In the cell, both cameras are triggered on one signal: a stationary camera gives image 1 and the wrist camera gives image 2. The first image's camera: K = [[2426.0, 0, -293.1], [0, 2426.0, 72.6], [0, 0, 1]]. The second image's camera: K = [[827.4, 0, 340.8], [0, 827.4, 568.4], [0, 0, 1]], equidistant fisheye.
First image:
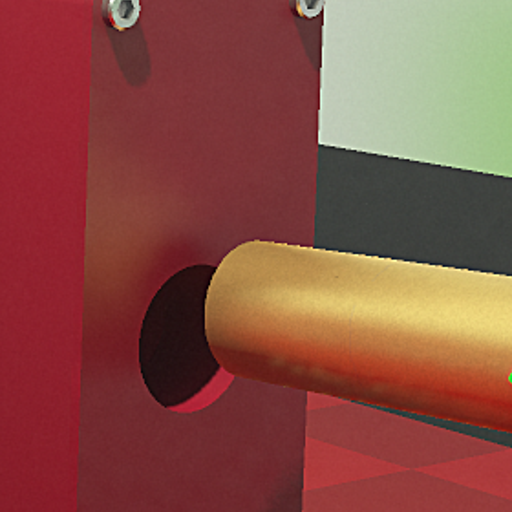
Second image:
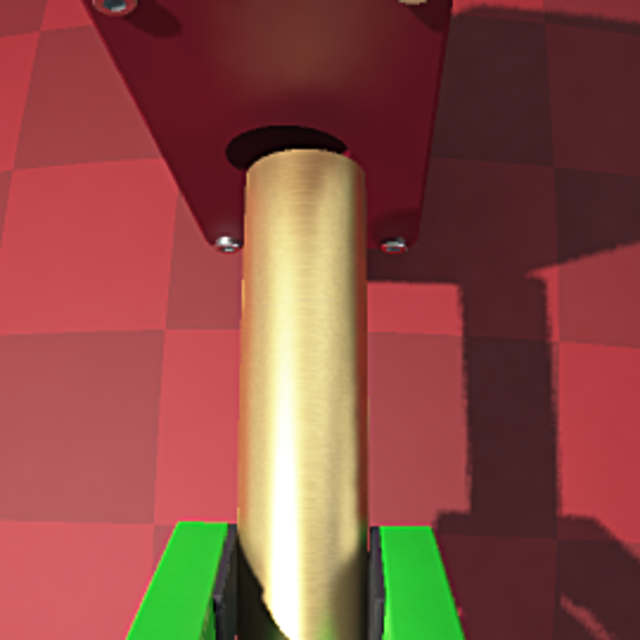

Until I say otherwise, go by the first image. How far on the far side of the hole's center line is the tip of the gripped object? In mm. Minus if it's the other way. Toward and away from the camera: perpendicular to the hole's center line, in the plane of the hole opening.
2.2
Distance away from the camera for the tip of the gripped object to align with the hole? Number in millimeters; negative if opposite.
-2.2
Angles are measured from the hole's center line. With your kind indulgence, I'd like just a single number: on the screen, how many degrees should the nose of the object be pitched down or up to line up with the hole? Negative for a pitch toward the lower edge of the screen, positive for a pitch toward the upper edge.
+3°
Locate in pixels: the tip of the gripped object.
(252, 309)
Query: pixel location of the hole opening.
(194, 338)
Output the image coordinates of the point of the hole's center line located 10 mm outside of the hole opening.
(244, 352)
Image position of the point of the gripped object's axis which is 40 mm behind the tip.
(483, 349)
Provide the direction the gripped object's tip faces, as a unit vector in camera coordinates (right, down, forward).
[-0.57, -0.05, 0.82]
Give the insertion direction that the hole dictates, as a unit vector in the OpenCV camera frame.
[-0.55, -0.10, 0.83]
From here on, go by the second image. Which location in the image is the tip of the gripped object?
(305, 179)
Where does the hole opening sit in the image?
(287, 155)
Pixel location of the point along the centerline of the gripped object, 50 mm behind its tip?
(303, 469)
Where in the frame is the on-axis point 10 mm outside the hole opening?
(285, 204)
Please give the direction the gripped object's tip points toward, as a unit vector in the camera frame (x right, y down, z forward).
[0.00, -1.00, 0.04]
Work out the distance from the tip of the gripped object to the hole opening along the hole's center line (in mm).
7.6 mm
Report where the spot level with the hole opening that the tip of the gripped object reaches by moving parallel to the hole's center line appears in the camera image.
(307, 140)
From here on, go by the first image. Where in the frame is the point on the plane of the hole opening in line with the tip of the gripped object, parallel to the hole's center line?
(214, 299)
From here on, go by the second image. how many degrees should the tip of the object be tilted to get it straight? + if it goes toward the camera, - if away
+3°
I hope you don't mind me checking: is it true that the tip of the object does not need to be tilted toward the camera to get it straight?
No
